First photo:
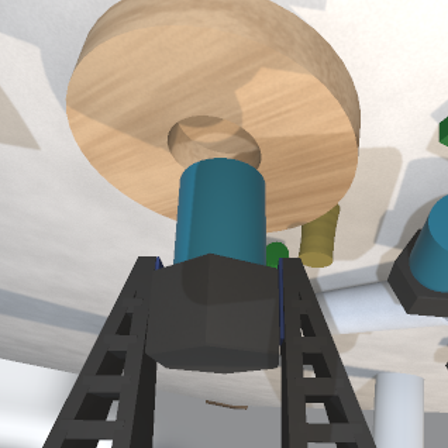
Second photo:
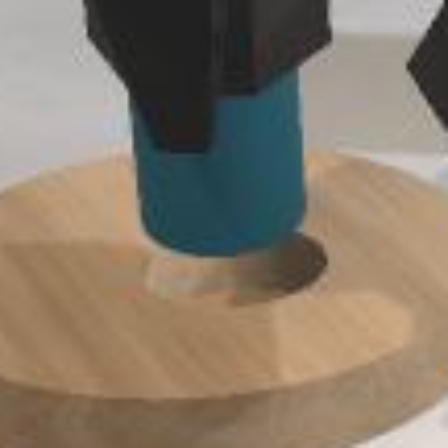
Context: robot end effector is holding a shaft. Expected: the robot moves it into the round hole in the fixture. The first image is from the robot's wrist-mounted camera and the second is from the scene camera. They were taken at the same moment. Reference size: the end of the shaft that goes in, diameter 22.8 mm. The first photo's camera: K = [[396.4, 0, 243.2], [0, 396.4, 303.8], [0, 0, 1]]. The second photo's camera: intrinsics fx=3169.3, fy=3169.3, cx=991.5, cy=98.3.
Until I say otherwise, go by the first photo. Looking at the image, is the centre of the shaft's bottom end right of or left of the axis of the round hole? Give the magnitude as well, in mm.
right, 4 mm
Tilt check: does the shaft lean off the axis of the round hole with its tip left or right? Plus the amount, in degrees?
left, 8°
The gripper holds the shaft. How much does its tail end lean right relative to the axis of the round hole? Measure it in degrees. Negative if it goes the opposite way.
8
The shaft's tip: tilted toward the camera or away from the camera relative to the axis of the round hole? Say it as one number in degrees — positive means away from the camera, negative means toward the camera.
3
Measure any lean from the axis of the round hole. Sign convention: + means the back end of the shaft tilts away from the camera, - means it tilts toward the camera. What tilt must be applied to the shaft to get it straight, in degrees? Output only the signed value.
+3
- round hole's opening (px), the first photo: (214, 152)
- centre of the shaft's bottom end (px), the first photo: (222, 186)
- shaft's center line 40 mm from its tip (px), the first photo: (217, 332)
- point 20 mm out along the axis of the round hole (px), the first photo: (200, 215)
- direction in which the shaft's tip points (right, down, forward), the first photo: [0.01, -0.94, 0.34]
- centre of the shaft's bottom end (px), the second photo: (223, 211)
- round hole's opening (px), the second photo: (234, 264)
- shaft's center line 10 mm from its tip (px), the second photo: (218, 151)
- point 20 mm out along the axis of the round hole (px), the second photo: (226, 137)
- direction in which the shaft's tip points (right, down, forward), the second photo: [-0.06, 0.85, 0.53]
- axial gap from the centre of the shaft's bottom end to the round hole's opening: 11 mm
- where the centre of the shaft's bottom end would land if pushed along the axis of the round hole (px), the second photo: (228, 278)
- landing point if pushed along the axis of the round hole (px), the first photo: (229, 154)
